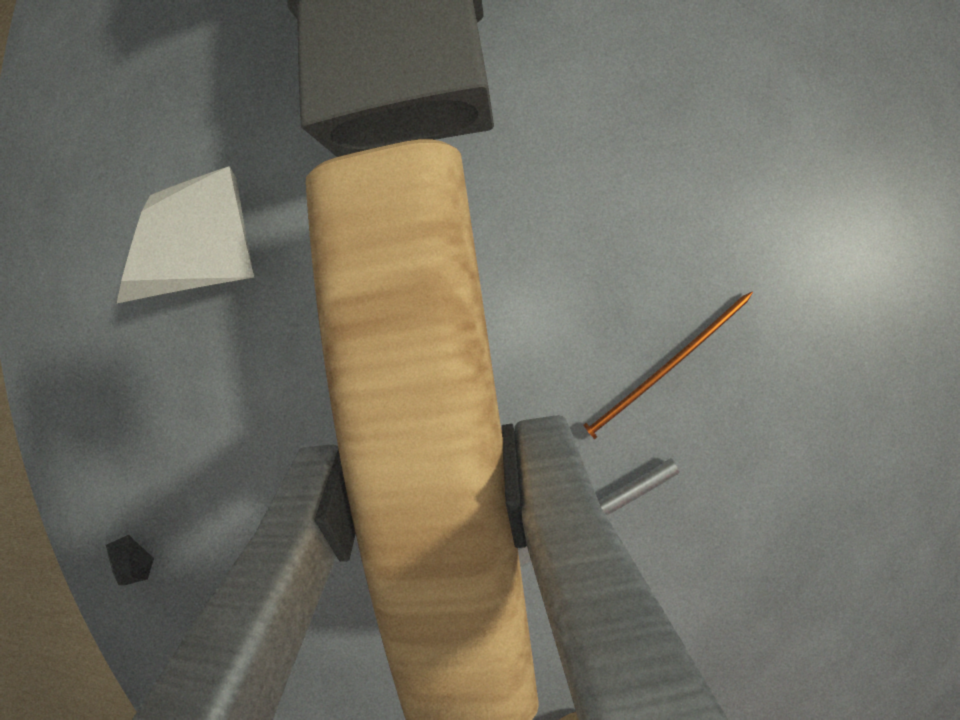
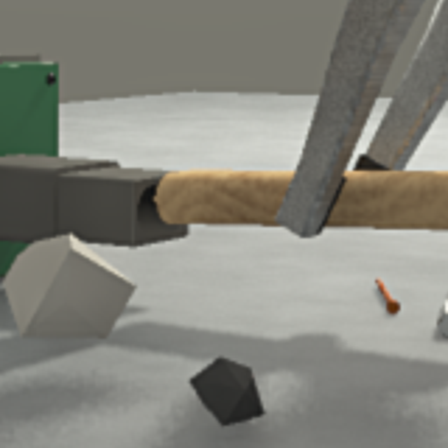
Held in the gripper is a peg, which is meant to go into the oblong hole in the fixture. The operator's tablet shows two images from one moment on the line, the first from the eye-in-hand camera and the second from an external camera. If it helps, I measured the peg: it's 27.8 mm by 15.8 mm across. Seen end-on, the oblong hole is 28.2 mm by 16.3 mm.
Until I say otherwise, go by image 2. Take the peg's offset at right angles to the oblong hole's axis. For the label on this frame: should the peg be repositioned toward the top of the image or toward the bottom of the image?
Bottom
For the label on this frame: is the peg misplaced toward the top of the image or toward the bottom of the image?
Top
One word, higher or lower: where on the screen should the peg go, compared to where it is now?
lower
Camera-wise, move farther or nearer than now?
Farther
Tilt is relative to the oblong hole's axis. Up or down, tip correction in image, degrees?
Up 3.1°
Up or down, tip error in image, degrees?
Down 3.1°
